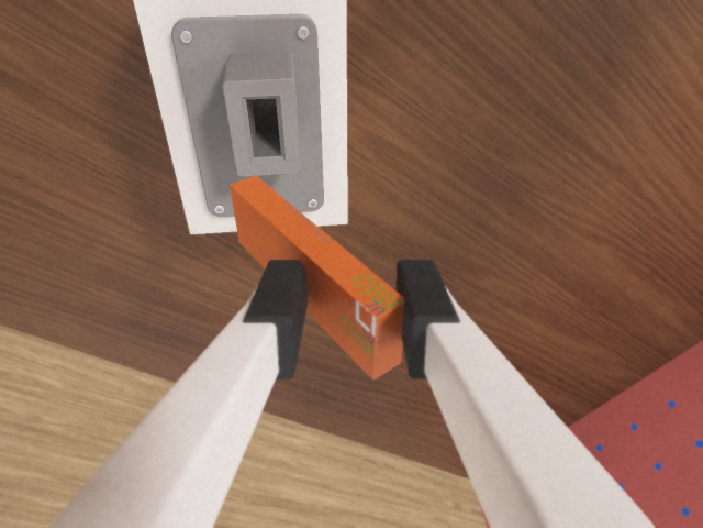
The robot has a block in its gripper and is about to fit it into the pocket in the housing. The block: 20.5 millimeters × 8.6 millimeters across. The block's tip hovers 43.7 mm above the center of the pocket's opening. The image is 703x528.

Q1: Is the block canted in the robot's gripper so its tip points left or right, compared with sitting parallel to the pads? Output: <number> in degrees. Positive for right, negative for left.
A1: -37

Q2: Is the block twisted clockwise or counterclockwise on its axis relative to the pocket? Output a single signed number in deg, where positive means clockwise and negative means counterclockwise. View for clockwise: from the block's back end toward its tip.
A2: 0

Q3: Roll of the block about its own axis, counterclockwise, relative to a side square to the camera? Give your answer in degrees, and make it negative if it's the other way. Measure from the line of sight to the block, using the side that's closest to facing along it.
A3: -32

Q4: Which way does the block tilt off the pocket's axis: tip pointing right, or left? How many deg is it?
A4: 30 degrees left

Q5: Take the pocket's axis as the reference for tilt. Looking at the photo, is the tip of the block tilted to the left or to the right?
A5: To the left.

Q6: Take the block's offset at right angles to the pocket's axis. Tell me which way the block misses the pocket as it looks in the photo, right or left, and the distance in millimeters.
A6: Left, 4.3 millimeters

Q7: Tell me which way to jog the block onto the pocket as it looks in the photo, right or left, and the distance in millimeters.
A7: Right, 4.3 millimeters

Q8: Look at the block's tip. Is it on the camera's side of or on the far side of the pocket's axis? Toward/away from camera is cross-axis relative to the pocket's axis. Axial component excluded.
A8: Far side

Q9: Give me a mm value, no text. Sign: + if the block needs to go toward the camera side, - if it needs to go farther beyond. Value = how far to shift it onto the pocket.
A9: 5.2

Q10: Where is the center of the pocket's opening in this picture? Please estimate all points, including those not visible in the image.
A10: (264, 130)

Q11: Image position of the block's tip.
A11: (246, 209)

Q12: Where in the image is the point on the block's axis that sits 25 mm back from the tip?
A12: (291, 251)

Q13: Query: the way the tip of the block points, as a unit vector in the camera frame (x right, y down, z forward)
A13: [-0.61, -0.51, 0.61]

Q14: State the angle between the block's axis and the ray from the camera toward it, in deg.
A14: 40

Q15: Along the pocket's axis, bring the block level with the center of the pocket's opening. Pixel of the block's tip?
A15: (251, 143)

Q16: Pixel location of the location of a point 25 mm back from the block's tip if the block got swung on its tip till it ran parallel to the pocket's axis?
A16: (243, 262)
